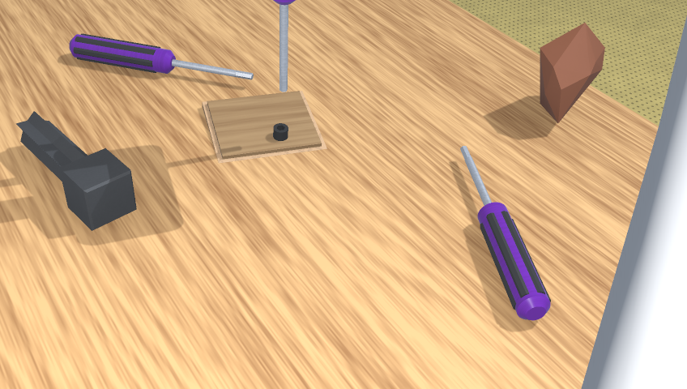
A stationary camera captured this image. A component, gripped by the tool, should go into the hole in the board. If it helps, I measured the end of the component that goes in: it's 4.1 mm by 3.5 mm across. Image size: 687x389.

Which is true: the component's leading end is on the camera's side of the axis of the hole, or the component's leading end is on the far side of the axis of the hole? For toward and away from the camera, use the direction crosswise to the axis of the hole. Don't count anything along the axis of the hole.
Camera's side
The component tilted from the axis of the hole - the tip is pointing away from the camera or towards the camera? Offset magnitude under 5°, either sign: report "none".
none
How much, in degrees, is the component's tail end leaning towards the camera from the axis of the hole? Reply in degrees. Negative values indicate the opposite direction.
-1
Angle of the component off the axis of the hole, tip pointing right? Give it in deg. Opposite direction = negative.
1
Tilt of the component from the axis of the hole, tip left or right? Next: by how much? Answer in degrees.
1° right
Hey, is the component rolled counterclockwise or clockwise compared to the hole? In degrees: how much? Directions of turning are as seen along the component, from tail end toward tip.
Hard to tell from this view: probably between 24° clockwise and 25° counterclockwise. A closer look or another angle would help.
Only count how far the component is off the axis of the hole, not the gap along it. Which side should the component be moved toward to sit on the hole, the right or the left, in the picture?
left
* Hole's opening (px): (280, 127)
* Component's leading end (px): (283, 90)
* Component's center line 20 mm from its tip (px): (283, 56)
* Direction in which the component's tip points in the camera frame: [-0.05, 0.74, 0.67]
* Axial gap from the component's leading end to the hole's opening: 26 mm
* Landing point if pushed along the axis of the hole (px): (282, 130)
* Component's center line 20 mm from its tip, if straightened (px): (284, 57)
